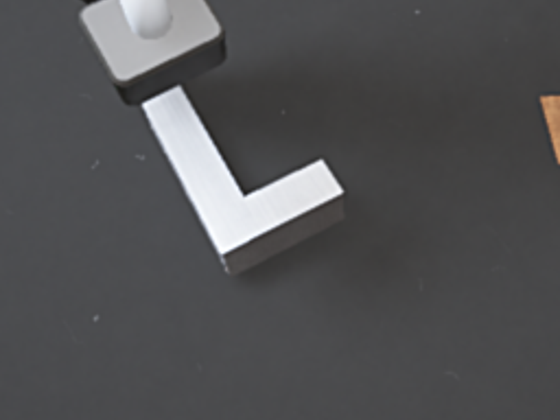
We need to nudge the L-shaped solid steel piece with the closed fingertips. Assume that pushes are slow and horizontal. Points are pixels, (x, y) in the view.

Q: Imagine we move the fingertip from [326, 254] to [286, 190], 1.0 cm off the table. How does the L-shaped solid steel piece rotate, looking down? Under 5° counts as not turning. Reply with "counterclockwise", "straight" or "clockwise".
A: counterclockwise
